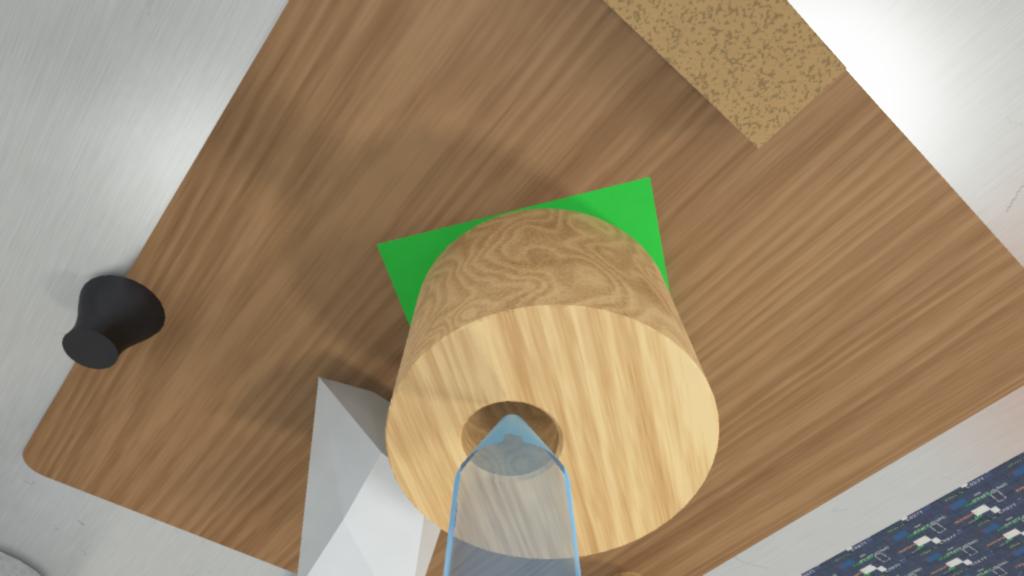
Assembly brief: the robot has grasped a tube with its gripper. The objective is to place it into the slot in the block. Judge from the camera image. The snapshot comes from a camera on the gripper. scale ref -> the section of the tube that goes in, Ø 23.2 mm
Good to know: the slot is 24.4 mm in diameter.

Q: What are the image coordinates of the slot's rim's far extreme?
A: [509, 478]
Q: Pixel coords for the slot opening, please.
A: [510, 442]
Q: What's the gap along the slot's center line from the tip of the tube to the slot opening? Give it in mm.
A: 6.8 mm
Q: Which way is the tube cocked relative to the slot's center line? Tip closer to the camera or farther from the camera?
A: Farther
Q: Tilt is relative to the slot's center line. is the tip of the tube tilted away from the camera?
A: yes
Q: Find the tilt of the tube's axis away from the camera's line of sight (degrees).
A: 36
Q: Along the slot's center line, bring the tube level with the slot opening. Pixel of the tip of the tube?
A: [512, 405]
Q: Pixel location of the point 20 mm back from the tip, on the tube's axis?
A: [512, 485]
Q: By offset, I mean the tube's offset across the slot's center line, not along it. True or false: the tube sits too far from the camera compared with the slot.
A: False
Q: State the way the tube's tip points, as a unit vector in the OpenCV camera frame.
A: [0.00, -0.41, 0.91]
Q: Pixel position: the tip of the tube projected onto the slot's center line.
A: [509, 462]
